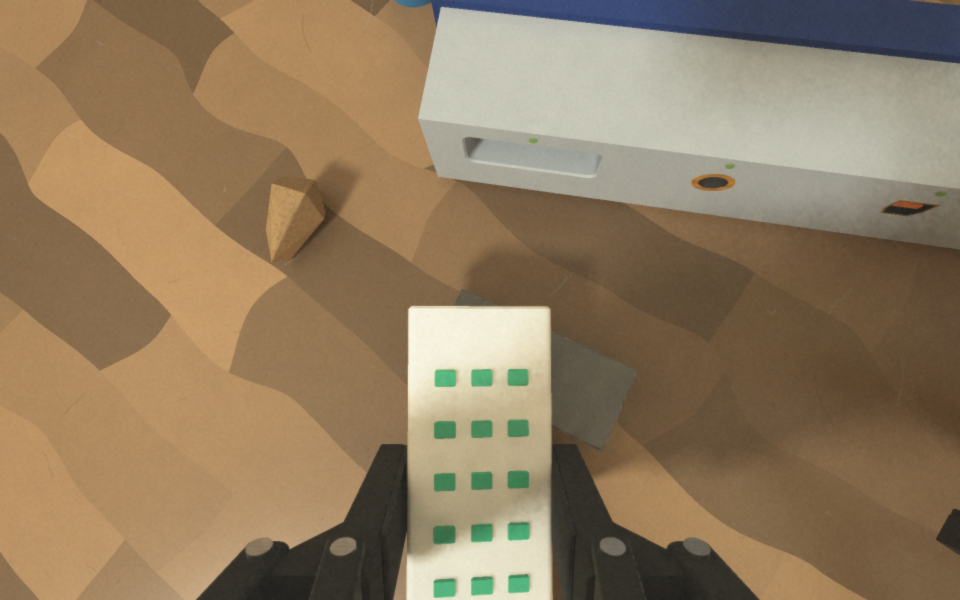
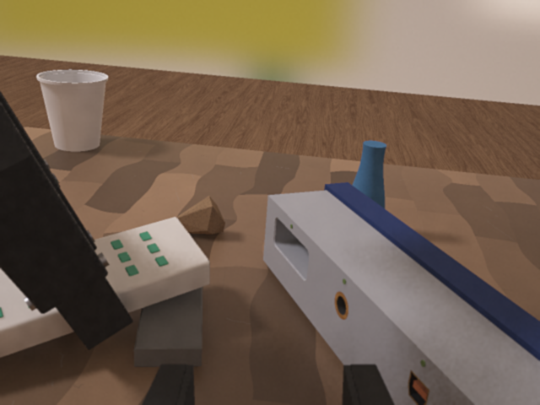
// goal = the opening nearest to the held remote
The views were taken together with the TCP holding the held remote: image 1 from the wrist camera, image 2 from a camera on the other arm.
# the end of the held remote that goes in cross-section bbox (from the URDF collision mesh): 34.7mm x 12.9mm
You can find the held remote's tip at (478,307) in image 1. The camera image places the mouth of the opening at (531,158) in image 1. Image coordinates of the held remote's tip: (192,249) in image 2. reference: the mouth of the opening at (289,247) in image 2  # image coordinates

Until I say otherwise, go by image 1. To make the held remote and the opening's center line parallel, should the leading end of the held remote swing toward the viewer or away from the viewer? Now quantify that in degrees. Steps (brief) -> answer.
If it were straight, the held remote would be seen about 82° from end-on
It's seen about 88° from end-on
Its back end leans 88 - 82 = 6° away from the viewer, so its leading end points toward the viewer
Final answer: 6° away

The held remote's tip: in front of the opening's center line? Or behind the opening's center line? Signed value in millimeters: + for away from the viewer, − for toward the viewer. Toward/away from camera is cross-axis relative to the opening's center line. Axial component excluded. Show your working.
Image 1: leading end at (478,307), opening at (531,158)
Image 2: leading end at (192,249), opening at (289,247)
Let g be the gap along the axis, d the offset away from image 1's camera, and s the offset to the right in image 1
s ≈ -7.0 mm
In image 1 it looks 37.5 mm out along the axis: 0.9 g + 0.43 d + 0.01 s = 37.5
In image 2 it looks -4.3 mm across the axis (down is positive): 0.84 d + 0.55 s = -4.3
Solving: g = 42.0 mm, d = -0.5 mm
Final answer: -0.5

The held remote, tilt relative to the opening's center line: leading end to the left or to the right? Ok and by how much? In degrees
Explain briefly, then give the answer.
Leading end at (478,307)
50 mm back along its center line: (478,509)
If it were straight, that would be at (442,513)
The difference has a component of 34.8 px to the right
At about 4.14 px/mm, that's 34.8 / 4.14 = 8.4 mm
Its back end leans asin(8.4 / 50) = 10° that way, so its leading end points to the left
Final answer: 10° left

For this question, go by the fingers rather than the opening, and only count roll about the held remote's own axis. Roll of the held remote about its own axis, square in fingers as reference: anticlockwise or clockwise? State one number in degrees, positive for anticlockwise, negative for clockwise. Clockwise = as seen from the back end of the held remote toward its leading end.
-7

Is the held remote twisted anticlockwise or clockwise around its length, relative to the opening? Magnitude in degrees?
11° clockwise

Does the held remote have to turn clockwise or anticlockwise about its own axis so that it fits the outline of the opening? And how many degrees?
11° anticlockwise
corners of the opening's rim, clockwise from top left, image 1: (463,137), (603,155), (594,178), (467,160)
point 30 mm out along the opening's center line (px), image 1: (513,267)
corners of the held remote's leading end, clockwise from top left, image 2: (176,216), (210,262), (210,283), (177,237)
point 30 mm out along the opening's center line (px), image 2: (224,255)
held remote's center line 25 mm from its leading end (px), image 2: (135,267)
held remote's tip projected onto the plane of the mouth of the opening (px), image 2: (283,238)
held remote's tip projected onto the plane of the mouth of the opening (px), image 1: (505,153)
